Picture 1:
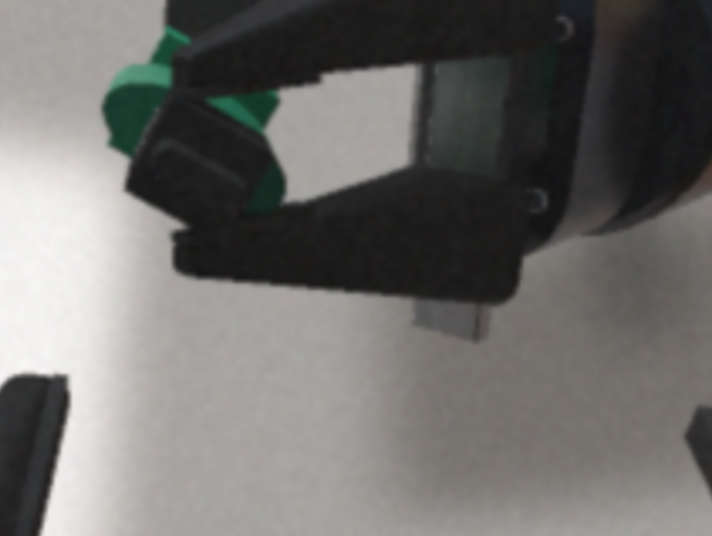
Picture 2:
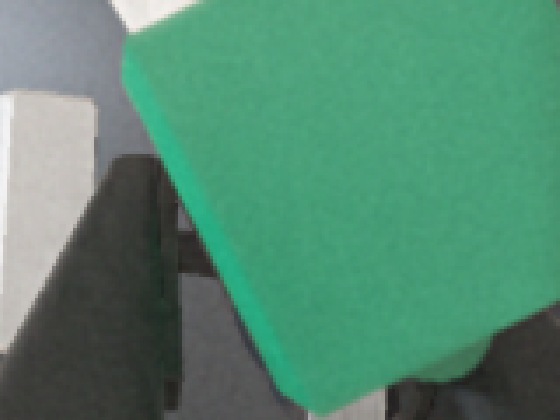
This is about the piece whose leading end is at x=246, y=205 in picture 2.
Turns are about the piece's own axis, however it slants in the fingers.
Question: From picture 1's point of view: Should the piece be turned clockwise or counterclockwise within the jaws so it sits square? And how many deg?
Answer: 29° counterclockwise

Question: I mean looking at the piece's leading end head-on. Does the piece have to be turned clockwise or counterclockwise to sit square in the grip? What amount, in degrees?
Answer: 29° counterclockwise

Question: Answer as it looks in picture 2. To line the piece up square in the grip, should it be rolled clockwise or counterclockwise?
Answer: Clockwise

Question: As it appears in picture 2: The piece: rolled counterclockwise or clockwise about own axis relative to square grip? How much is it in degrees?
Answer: 29° counterclockwise
